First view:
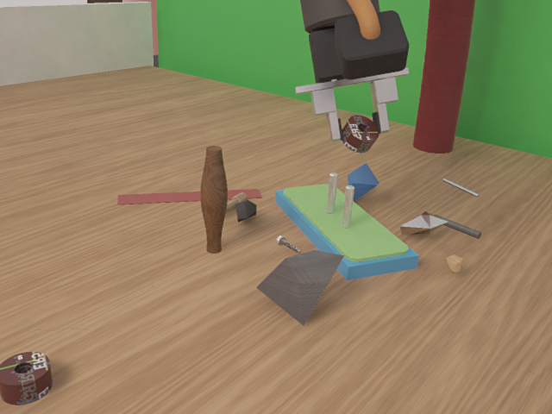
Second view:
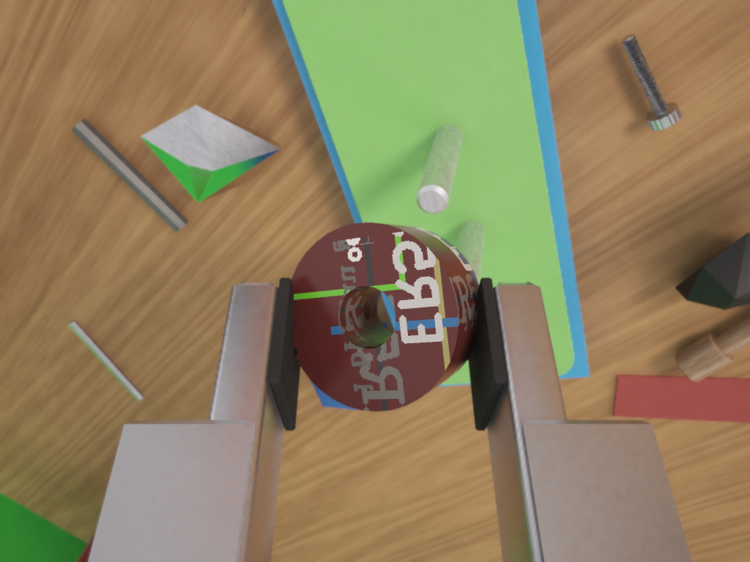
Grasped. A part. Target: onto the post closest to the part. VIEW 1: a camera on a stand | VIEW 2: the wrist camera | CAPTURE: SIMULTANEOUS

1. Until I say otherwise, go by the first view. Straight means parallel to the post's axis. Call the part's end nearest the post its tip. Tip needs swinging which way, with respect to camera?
Toward the camera.
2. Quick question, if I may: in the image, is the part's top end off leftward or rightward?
It is off 20° rightward.
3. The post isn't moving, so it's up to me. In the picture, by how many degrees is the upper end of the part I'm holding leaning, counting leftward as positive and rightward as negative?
-20°
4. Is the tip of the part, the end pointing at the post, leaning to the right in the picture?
No
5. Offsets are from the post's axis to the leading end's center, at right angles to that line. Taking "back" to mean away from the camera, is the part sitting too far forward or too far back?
too far forward
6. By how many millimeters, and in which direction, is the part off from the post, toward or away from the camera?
3.2 mm toward the camera
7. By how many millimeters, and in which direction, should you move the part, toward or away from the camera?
3.2 mm away from the camera
